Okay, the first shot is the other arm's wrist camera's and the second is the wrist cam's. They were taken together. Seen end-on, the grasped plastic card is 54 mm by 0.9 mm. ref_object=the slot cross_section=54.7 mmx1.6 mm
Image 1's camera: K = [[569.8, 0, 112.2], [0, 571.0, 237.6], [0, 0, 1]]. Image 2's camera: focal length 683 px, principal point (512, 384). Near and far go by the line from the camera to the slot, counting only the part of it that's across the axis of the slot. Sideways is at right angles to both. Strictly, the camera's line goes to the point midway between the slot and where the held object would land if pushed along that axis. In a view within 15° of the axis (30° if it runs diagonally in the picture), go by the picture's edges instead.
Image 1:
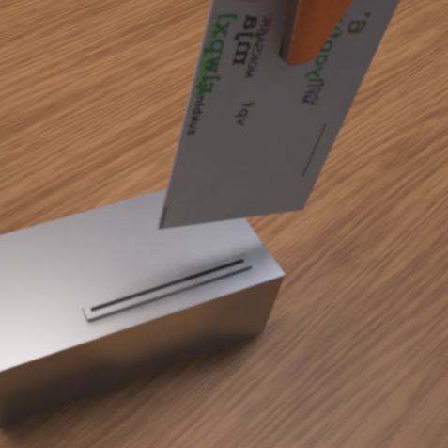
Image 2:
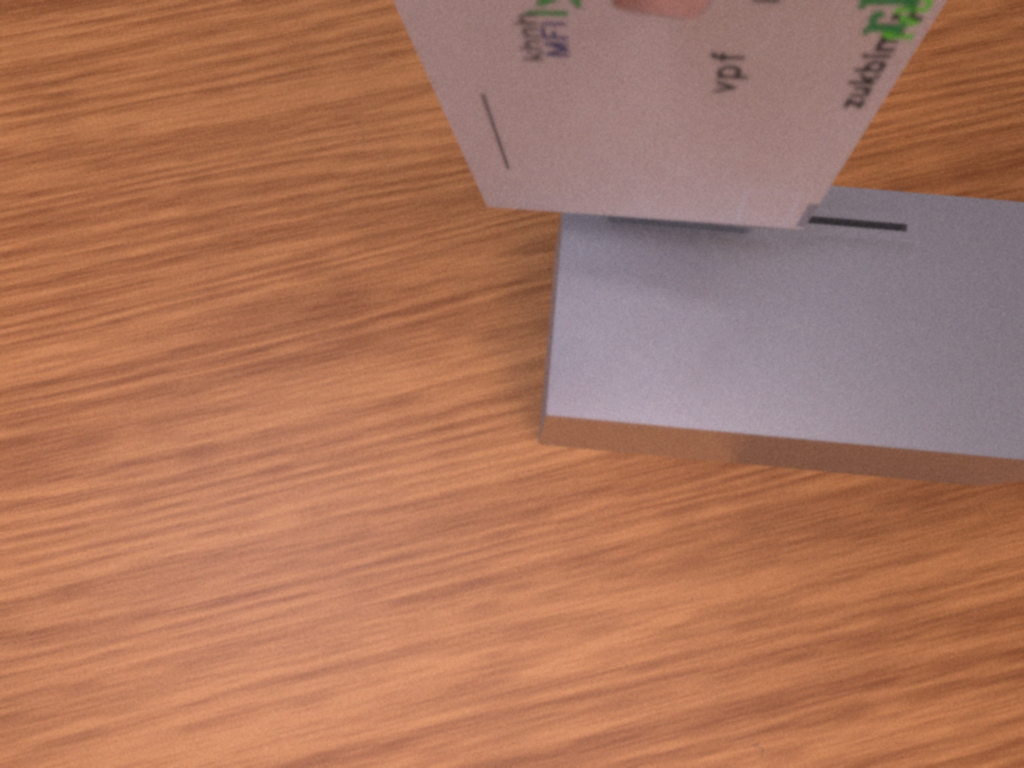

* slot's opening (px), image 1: (169, 284)
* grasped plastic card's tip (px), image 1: (233, 218)
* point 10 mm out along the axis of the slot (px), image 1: (172, 265)
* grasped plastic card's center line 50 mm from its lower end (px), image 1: (282, 80)
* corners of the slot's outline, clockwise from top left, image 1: (92, 307), (240, 259), (243, 262), (93, 311)
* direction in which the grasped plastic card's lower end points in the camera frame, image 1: [-0.12, 0.72, 0.68]
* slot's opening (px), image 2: (763, 215)
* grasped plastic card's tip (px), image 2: (638, 215)
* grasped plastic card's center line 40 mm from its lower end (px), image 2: (645, 71)
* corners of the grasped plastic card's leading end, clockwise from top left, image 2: (495, 203), (794, 224), (794, 229), (494, 207)
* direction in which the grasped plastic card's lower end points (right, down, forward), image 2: [0.16, 0.18, 0.97]
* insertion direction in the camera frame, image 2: [0.00, 0.23, 0.97]
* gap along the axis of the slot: 12.3 mm
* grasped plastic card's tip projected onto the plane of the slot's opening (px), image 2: (627, 245)
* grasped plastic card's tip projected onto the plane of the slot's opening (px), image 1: (227, 242)
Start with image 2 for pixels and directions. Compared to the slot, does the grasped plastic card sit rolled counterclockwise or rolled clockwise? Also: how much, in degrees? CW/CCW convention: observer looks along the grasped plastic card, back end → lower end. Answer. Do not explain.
clockwise, 3.3°
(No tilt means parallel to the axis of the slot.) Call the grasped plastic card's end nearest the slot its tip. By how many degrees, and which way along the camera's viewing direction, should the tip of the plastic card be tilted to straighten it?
7.0° toward the camera
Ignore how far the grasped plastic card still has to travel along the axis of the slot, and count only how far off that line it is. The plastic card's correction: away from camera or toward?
Away from the camera.
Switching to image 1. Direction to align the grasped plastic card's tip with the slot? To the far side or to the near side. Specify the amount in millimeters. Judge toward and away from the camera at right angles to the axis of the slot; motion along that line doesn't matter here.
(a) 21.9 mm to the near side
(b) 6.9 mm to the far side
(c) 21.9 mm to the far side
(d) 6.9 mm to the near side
a
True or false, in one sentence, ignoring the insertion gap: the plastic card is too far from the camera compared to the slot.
True, it is too far from the camera.
